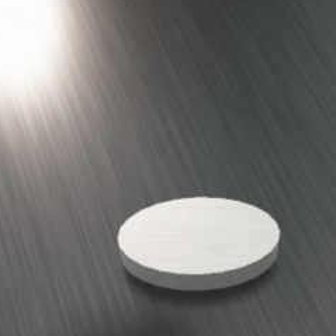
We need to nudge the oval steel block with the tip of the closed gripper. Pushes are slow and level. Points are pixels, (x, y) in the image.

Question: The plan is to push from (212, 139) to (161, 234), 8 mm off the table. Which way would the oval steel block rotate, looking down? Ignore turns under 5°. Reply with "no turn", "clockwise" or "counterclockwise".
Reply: counterclockwise
